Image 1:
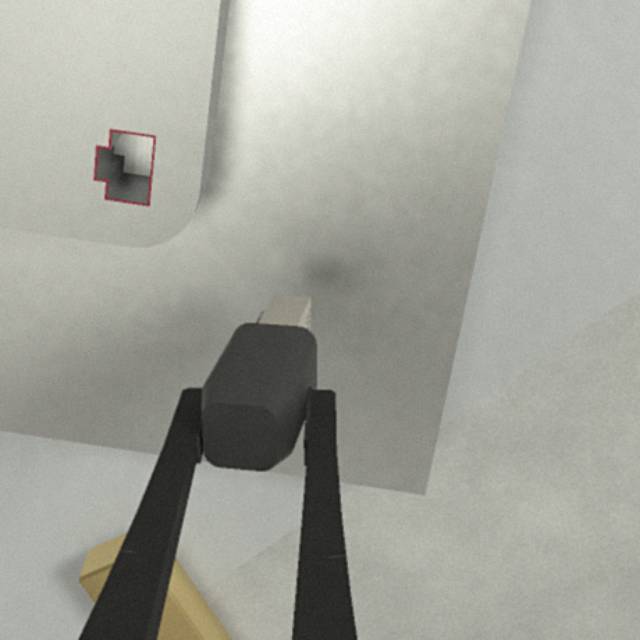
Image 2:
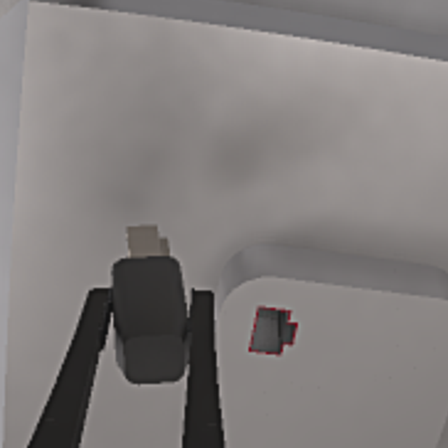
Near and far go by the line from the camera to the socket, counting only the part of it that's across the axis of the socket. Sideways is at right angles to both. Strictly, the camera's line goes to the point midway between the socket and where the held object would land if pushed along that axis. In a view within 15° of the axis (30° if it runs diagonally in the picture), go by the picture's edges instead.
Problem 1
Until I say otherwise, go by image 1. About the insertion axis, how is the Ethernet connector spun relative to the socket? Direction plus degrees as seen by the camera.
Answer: CCW 8°
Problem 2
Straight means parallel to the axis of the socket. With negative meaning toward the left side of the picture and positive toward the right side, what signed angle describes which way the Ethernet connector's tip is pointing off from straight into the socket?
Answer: +7°
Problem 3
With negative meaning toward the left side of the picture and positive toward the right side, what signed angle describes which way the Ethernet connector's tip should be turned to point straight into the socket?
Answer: -7°
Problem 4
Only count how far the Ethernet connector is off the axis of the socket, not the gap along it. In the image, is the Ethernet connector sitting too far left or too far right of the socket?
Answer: Right
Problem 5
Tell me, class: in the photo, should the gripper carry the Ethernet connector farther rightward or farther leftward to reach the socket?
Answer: It should carry it farther leftward.
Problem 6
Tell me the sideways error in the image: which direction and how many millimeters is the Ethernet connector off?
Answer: Right, 36.4 mm
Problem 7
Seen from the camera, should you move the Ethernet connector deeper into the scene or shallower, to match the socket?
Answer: Shallower
